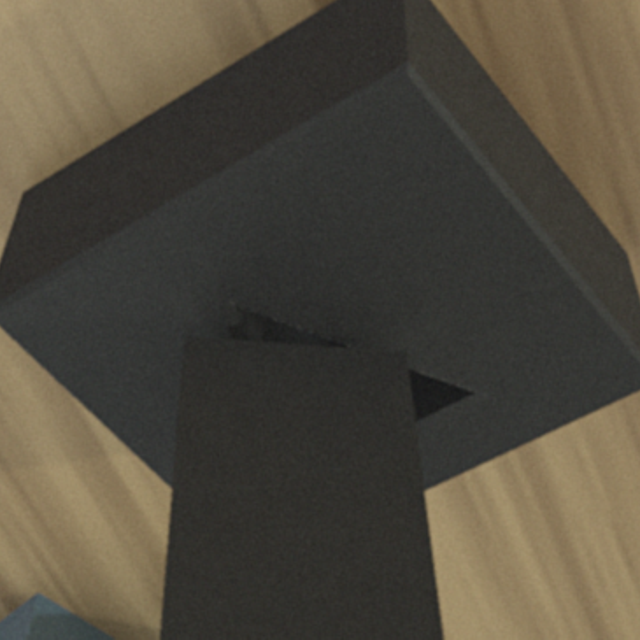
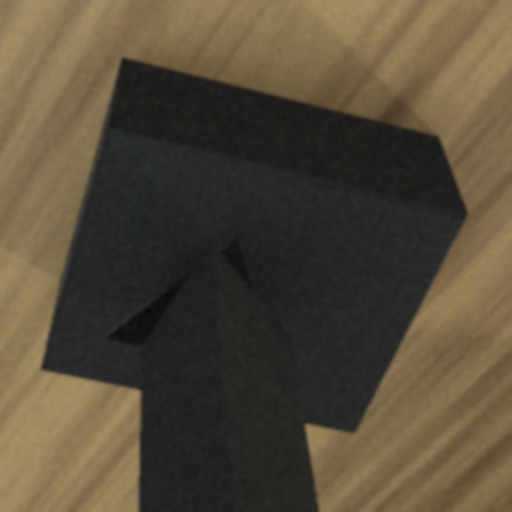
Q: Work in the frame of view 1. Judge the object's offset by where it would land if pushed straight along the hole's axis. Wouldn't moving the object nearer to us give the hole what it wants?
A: No
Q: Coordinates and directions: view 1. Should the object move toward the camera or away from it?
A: away
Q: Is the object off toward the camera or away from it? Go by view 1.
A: toward
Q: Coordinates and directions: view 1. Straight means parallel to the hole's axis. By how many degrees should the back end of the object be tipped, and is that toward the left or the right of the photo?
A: 3°, toward the left.
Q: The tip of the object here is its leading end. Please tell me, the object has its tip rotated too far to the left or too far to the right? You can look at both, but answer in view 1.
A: Too far to the left.
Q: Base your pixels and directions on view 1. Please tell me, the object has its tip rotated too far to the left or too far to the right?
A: Too far to the left.
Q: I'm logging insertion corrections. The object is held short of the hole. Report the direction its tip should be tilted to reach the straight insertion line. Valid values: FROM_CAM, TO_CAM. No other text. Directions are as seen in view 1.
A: TO_CAM
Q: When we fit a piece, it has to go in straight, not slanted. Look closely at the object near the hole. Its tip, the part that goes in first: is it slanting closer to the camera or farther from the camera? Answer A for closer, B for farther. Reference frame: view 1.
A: B
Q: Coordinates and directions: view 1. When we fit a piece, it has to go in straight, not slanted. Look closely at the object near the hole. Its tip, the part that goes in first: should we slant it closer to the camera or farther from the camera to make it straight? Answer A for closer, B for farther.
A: A
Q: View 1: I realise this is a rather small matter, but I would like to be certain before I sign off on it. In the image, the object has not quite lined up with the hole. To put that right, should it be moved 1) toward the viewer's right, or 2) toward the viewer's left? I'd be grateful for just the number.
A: 1
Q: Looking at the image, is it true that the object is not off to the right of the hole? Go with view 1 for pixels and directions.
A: Yes
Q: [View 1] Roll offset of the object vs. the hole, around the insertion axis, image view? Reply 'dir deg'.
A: ccw 18
